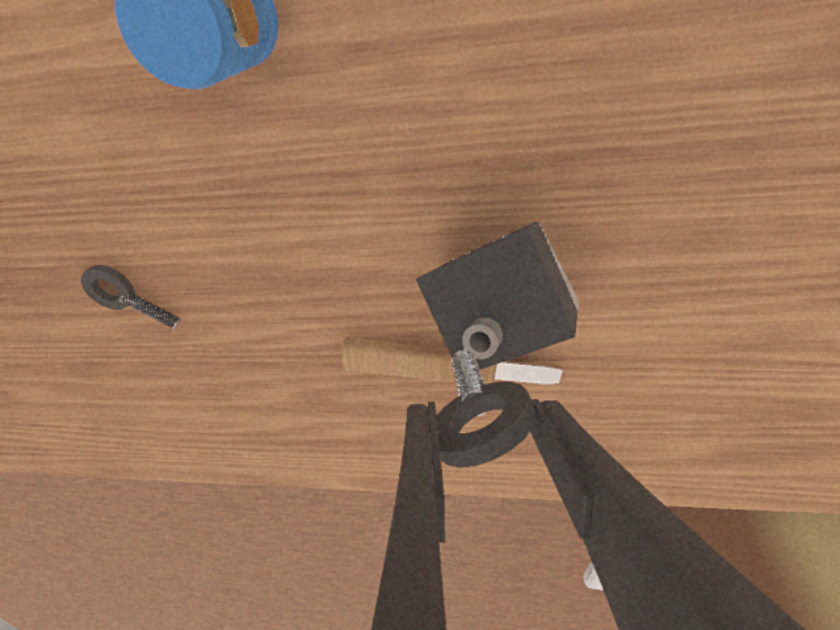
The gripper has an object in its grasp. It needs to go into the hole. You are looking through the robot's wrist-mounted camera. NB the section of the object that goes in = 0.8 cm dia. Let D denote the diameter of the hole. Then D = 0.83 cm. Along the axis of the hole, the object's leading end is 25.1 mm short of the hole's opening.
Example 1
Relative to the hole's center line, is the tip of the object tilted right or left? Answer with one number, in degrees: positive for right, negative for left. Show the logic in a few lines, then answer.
Tip at x=463, y=360
50 mm back along its center line: x=487, y=443
If it were straight, that would be at x=409, y=435
The difference has a component of 75.4 px right
At about 4.33 px/mm, that's 75.4 / 4.33 = 17.4 mm
Its rear end leans asin(17.4 / 50) = 20° that way, so its tip points left
So: -20
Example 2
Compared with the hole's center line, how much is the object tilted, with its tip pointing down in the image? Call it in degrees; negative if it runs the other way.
0
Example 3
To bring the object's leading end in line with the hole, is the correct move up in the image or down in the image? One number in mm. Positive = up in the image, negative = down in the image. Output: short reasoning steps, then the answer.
Tip at x=463, y=360, hole at x=479, y=342
Gap along the axis ≈ 25.1 mm
Pushed straight in, it lands at x=480, y=337
Its miss has a component of 4.4 px up in the image
Scale that way ≈ 2.52 px/mm
Offset = 4.4 / 2.52 = 1.7 mm
So: -1.7
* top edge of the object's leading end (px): x=463, y=349
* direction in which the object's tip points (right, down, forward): [-0.01, -0.28, 0.96]
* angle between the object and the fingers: 0 degrees
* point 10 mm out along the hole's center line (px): x=473, y=350
